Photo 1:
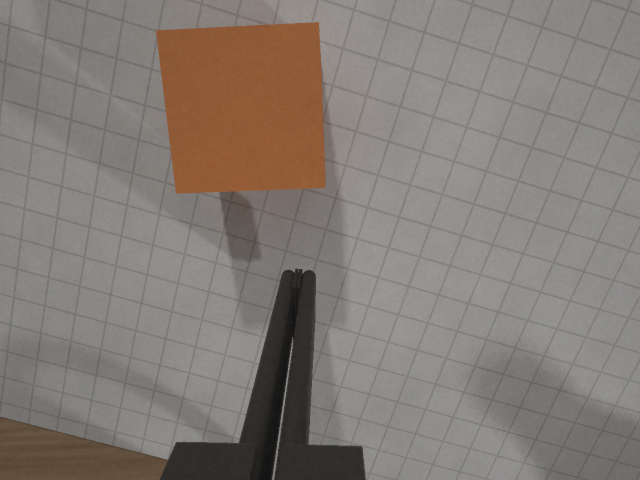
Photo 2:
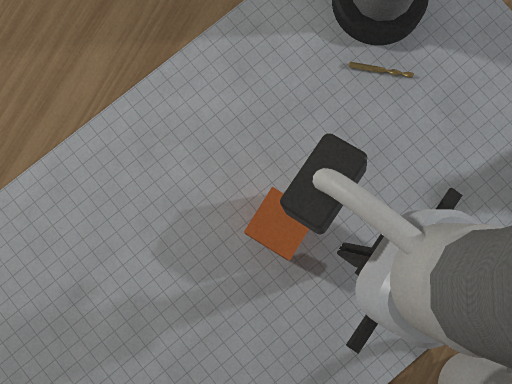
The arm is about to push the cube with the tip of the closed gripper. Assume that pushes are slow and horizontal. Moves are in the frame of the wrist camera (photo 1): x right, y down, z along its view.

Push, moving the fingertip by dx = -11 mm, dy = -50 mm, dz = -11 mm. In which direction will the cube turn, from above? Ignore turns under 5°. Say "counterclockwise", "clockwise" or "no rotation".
no rotation

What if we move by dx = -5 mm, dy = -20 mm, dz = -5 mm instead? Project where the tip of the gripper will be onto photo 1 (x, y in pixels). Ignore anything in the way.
(285, 244)
